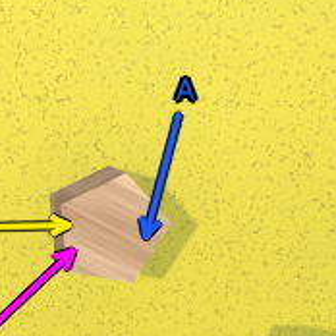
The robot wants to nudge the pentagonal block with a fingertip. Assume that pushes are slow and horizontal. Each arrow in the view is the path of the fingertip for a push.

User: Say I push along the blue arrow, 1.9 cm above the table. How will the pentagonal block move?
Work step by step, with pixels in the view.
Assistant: The push goes from (178, 114) to (145, 236).
In the view, it goes mostly down.
The center of mass is at (103, 225). Projected to the push's height, it's at (108, 229).
The push's line passes right of the center of mass.
Pushing down, right of the center of mass, turns it clockwise.
Answer: It slides, and turns clockwise by about 30° (seen from above).
